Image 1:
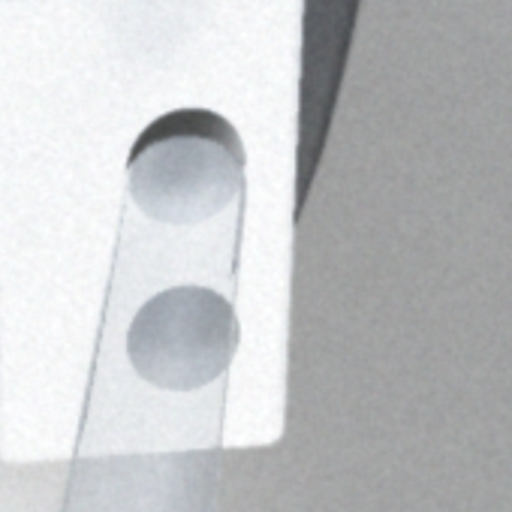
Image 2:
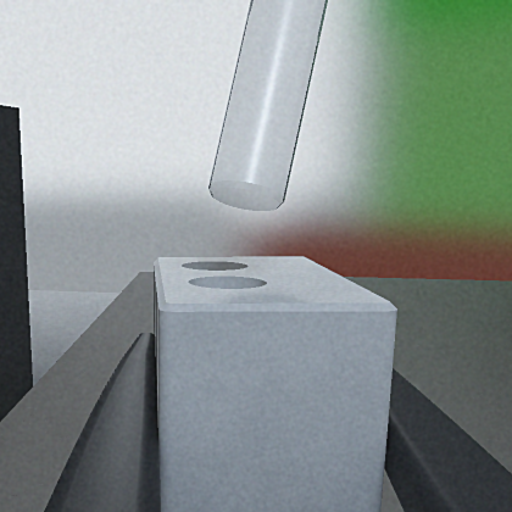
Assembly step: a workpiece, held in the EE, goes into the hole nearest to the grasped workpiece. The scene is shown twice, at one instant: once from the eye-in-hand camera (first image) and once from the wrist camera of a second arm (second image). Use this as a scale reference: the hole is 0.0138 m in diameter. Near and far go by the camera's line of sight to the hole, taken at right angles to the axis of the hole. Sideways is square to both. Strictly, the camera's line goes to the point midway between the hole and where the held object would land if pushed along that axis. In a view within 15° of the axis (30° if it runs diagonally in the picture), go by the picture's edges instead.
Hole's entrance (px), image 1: [185, 167]
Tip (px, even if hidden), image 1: [185, 185]
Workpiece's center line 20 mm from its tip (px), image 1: [168, 300]
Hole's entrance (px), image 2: [227, 282]
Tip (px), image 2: [244, 199]
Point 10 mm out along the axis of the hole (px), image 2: [228, 225]
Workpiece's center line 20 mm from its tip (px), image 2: [269, 88]
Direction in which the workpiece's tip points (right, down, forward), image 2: [-0.23, 0.97, -0.08]
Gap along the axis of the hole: 14.5 mm
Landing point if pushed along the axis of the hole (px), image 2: [242, 284]
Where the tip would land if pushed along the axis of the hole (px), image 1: [165, 149]

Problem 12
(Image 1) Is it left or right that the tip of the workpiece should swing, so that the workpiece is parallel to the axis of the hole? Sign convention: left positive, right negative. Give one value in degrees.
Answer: 20

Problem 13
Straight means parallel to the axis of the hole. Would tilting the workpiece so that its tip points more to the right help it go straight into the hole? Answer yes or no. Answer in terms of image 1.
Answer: no

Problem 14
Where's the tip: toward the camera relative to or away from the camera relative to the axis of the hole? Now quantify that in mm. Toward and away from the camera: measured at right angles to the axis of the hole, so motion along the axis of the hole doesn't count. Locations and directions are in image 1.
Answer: 3.1 mm toward

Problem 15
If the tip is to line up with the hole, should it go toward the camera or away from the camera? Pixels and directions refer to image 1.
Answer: Away

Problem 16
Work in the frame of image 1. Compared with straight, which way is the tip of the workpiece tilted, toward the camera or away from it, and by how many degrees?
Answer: Toward the camera, 9°

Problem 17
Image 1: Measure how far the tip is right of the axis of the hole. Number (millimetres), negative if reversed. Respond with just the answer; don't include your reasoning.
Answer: -0.9

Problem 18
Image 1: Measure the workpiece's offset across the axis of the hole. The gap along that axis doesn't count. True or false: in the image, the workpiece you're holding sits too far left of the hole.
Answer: True

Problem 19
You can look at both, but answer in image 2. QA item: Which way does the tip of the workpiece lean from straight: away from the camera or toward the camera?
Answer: The tip leans 19° toward the camera.
